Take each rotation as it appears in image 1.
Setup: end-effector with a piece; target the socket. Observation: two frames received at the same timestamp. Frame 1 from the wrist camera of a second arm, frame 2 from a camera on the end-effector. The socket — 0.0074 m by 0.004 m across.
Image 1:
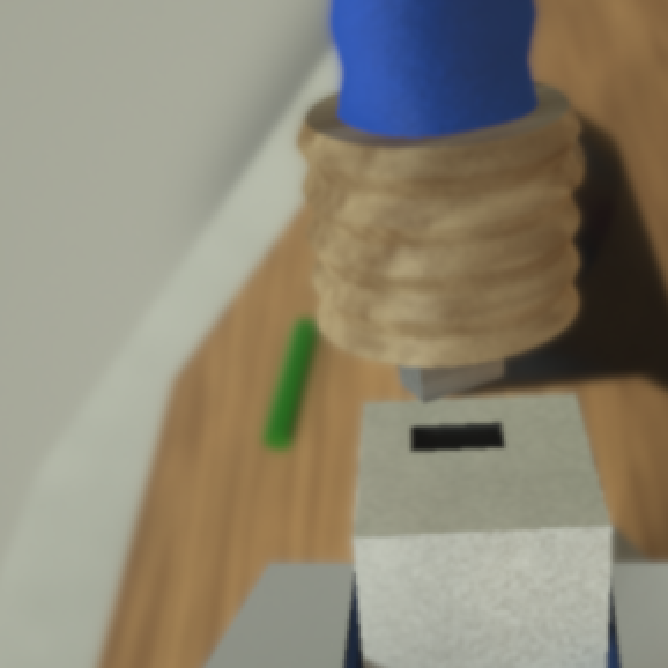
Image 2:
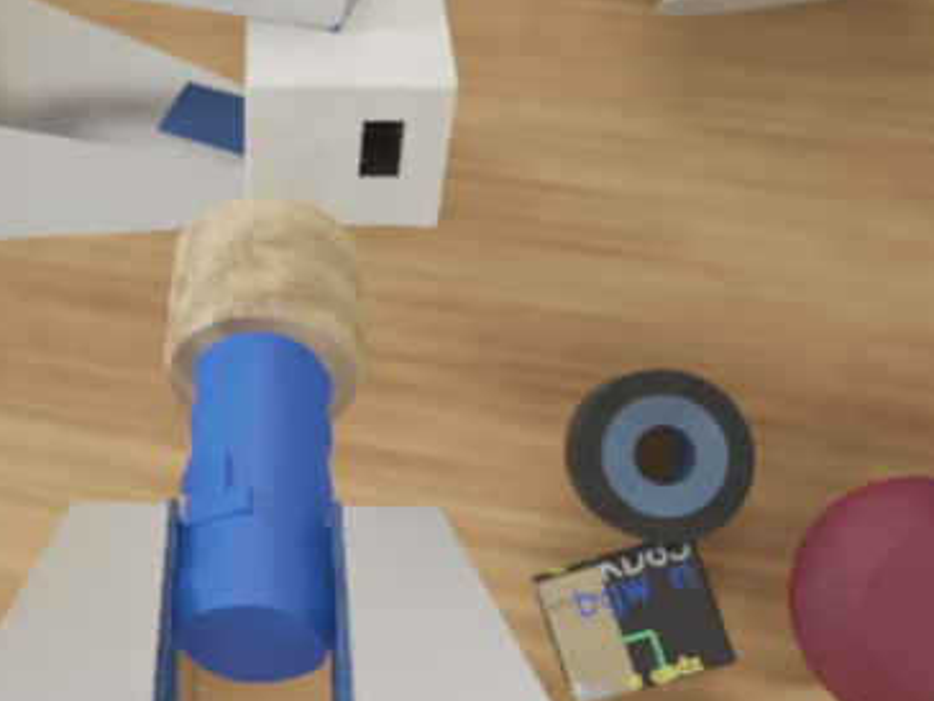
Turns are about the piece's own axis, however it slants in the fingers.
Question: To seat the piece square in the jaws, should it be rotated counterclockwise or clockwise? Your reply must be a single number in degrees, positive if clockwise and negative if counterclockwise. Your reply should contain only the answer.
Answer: 30
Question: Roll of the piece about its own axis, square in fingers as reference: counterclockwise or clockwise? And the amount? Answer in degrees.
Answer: Counterclockwise, 30°
